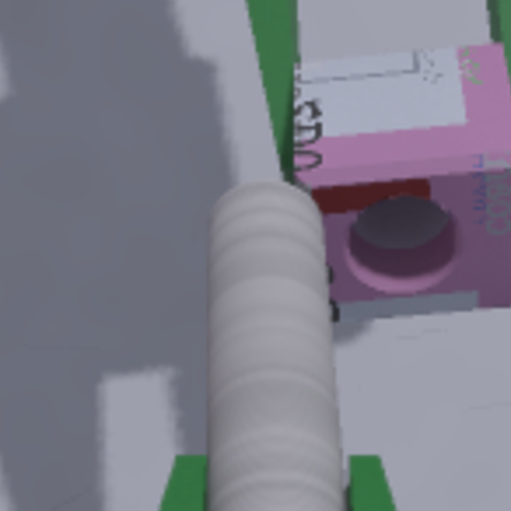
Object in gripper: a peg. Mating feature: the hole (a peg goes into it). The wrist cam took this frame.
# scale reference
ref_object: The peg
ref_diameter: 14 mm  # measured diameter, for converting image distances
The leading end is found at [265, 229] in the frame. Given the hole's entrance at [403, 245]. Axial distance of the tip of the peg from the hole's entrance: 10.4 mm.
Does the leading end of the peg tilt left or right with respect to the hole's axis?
Left
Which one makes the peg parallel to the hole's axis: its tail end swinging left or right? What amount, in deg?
2 deg left
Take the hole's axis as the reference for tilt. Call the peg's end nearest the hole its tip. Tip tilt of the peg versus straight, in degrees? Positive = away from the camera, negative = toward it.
+2°
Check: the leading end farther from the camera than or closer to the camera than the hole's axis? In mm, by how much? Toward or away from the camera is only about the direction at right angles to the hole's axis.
11 mm closer
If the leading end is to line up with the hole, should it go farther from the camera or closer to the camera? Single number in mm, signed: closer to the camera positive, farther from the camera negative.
-11
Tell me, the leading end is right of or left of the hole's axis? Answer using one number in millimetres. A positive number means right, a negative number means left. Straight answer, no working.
-17
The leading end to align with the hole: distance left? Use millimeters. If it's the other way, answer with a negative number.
-17
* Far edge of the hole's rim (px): [403, 288]
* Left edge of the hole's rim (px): [348, 247]
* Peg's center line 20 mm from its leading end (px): [269, 330]
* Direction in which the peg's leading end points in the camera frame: [-0.05, -0.69, 0.72]
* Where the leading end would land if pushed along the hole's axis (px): [265, 180]
